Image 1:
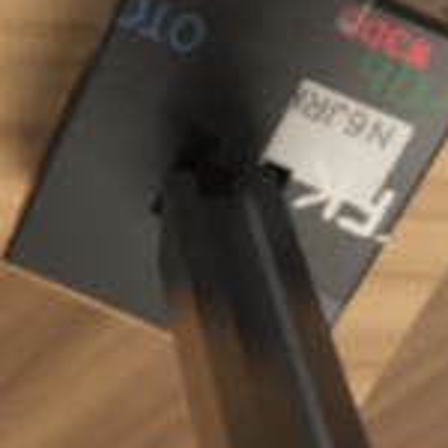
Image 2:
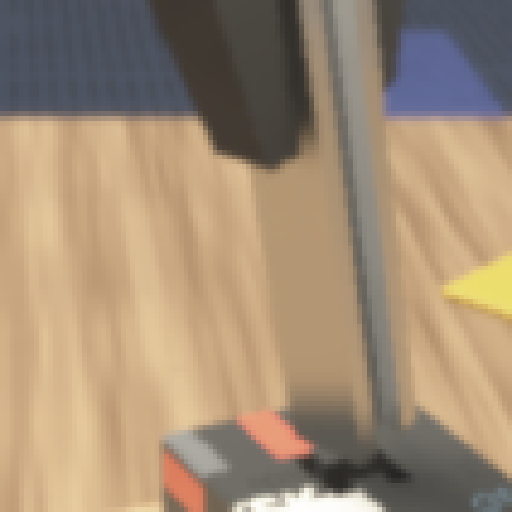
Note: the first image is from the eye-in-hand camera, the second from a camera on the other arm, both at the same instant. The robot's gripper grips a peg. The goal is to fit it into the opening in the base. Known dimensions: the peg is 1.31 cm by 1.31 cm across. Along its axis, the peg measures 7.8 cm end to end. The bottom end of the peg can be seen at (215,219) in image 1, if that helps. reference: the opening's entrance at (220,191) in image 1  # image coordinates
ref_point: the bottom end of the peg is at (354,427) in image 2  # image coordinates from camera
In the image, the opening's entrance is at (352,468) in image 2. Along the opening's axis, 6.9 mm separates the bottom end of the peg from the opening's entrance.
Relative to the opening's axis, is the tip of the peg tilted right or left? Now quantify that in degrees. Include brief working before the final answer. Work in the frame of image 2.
Tip at (354,427)
50 mm back along its center line: (314,124)
If it were straight, that would be at (372,95)
The difference has a component of 55.8 px left
At about 7.61 px/mm, that's 55.8 / 7.61 = 7.3 mm
Its rear end leans asin(7.3 / 50) = 8° that way, so its tip points right
So: right, 8°
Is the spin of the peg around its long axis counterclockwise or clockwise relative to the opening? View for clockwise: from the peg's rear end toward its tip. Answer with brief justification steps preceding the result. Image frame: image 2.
Across its tip, its midline runs from (320,413) to (390,441)
Matched to the opening, that would run from (332,405) to (377,449)
So it's rolled about 21° counterclockwise
So: counterclockwise
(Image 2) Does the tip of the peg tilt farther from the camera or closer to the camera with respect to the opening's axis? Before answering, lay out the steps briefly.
If it were straight, the peg would be seen about 62° from end-on
It's seen about 52° from end-on
Its rear end leans 62 - 52 = 10° closer to the camera, so its tip points farther from the camera
So: farther
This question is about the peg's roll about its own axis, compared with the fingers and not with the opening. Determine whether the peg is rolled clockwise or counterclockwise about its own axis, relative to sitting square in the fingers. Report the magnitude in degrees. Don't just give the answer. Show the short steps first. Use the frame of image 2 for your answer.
Across its tip, its midline runs from (320,413) to (390,441)
Square in the fingers, that would run from (320,413) to (390,441)
So it's rolled about 0°
So: 0°
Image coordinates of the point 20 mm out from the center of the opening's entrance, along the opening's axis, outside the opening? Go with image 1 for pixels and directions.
(203,277)
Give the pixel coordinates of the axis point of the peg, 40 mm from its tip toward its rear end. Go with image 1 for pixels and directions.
(271,420)
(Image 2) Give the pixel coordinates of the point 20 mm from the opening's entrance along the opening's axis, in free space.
(359,346)
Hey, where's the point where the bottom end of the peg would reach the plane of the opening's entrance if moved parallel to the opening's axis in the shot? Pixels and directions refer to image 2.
(352,468)
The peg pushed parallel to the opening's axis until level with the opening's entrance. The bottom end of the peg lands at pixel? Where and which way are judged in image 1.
(221,191)
